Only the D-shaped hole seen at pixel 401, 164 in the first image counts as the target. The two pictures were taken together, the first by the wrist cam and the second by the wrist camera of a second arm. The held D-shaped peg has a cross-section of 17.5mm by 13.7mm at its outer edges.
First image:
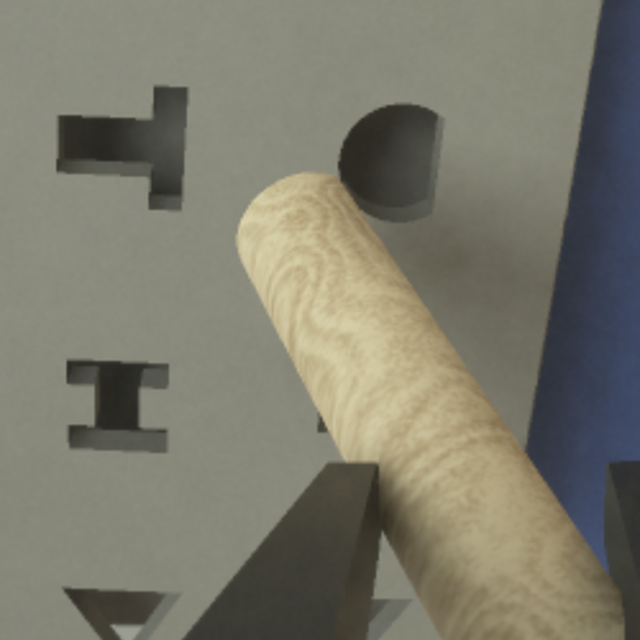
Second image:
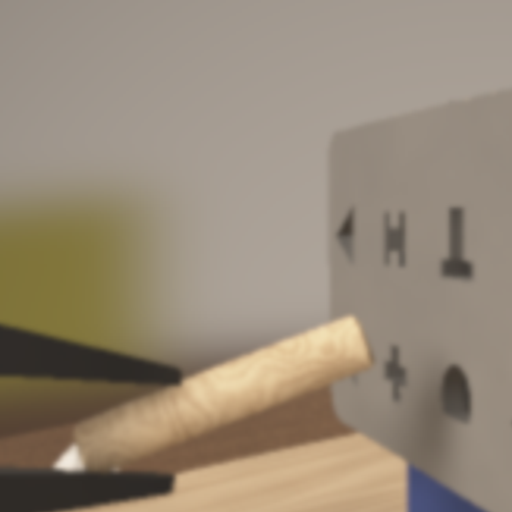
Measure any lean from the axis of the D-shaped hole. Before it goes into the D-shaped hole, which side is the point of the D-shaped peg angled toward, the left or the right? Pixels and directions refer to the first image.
It's angled toward the left.
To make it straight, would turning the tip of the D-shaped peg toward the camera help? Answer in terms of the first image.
No
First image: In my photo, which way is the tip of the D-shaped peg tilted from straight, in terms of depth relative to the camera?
Toward the camera
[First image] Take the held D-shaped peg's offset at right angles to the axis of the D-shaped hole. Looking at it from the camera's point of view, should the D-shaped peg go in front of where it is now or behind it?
behind
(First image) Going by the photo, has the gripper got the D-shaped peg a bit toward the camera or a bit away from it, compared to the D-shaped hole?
A bit toward the camera, 3 mm.
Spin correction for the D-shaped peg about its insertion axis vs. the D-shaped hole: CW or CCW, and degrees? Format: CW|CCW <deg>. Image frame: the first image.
CW 7
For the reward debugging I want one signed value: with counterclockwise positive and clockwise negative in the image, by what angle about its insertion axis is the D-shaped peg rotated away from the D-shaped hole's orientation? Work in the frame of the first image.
7°
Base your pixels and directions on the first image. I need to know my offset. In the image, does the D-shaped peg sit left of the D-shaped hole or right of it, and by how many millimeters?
Left of it, 16 mm
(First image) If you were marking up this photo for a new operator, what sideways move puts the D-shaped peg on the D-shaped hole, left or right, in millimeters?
Right, 16 mm
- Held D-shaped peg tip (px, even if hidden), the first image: (298, 225)
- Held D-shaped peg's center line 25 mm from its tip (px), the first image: (366, 339)
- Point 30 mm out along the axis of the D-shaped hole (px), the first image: (424, 236)
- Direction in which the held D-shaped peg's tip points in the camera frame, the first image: [-0.43, -0.61, 0.67]
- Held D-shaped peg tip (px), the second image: (366, 346)
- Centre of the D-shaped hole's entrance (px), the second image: (456, 398)
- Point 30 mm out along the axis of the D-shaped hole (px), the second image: (351, 409)
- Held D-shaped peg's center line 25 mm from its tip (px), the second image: (276, 380)
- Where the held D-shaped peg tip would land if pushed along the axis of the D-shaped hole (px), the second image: (453, 340)
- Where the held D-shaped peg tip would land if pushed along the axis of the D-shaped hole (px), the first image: (294, 166)
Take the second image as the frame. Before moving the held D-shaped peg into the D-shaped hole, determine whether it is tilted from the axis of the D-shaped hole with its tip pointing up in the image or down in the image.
Up
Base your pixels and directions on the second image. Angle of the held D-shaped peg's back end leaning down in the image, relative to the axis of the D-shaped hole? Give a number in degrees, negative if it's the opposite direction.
15
